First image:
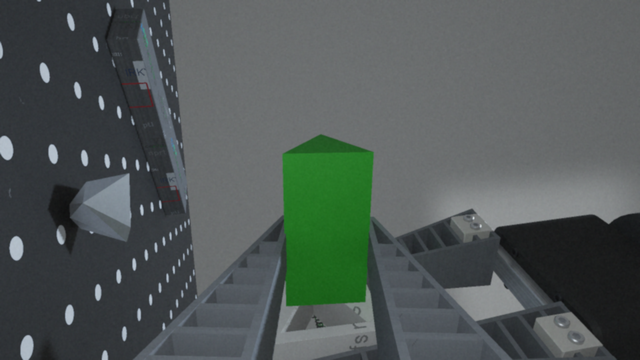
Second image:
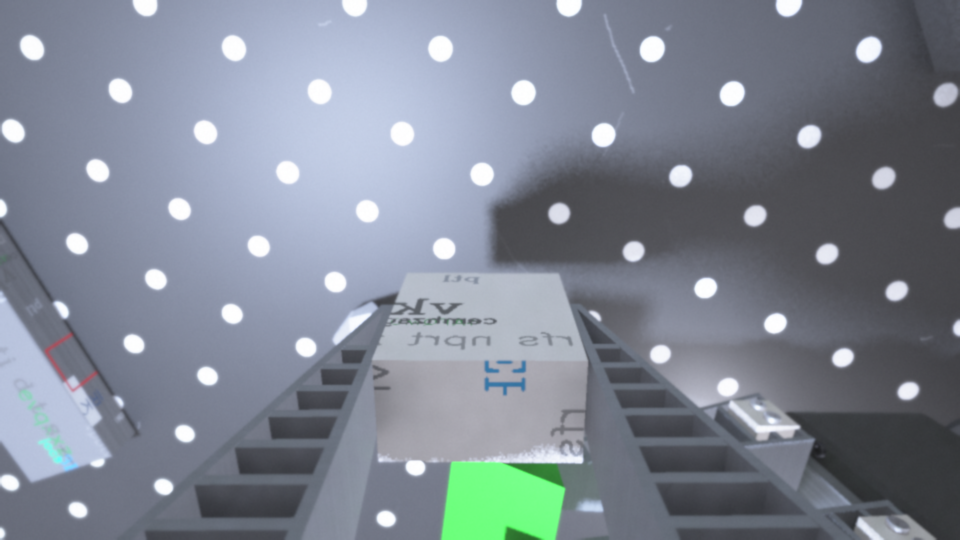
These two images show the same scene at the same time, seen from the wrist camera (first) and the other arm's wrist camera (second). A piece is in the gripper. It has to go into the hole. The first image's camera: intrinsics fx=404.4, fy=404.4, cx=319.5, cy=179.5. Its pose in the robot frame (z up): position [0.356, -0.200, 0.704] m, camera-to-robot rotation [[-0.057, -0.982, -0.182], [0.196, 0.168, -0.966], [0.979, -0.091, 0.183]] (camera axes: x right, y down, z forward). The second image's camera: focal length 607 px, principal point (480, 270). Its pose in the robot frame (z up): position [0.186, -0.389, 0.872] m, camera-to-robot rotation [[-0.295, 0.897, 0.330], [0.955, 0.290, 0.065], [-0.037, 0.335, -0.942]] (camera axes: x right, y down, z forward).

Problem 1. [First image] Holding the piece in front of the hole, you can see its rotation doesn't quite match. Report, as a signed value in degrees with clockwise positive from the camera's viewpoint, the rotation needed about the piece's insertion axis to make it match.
-5 degrees
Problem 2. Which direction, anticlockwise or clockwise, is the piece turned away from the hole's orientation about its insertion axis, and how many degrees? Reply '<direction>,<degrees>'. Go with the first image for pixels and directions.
clockwise,5
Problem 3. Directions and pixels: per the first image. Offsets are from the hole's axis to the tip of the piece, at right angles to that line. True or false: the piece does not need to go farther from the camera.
False
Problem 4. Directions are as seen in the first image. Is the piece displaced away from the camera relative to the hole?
No
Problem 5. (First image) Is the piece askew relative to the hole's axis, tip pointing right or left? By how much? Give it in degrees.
right, 1°
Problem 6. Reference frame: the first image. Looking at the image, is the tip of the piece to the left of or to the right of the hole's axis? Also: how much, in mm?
0 mm
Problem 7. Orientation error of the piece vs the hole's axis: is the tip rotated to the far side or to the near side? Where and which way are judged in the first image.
near side
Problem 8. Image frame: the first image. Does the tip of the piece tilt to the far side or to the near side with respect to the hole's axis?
near side
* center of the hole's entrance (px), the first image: (321, 307)
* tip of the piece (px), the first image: (323, 290)
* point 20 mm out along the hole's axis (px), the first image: (323, 271)
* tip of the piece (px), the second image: (520, 448)
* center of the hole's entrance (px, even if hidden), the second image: (508, 407)
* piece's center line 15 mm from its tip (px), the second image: (512, 494)
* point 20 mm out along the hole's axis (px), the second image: (507, 471)
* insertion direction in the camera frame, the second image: [0.00, -0.95, -0.31]
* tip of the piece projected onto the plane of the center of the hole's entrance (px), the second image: (521, 407)
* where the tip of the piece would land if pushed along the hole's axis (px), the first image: (322, 313)
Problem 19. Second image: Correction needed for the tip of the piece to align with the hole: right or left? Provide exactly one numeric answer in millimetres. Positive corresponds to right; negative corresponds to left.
-3
